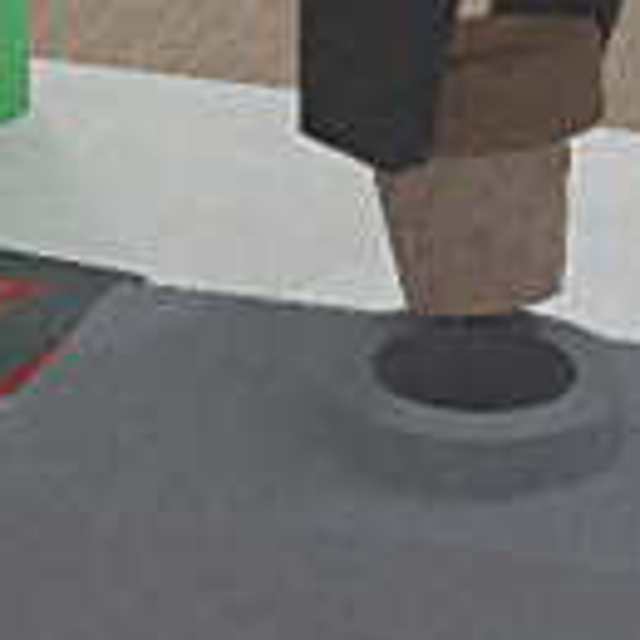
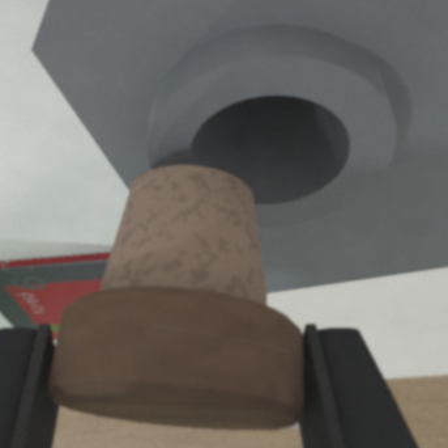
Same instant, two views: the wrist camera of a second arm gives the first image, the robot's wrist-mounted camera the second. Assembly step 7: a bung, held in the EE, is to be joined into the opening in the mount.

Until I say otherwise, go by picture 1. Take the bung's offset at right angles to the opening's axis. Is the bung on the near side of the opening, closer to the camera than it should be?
No
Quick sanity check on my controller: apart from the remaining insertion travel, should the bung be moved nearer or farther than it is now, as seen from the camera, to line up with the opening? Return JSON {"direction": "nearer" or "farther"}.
{"direction": "nearer"}
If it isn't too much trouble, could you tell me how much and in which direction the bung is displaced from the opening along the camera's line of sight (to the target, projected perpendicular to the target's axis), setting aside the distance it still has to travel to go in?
13 mm away from the camera
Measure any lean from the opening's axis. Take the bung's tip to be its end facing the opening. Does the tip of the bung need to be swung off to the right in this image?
No.
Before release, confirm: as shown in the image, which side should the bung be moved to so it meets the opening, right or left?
Left
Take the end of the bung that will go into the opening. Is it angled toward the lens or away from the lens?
Toward the lens
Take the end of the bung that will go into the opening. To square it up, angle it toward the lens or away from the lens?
Away from the lens
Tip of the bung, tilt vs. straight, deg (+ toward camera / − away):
8°
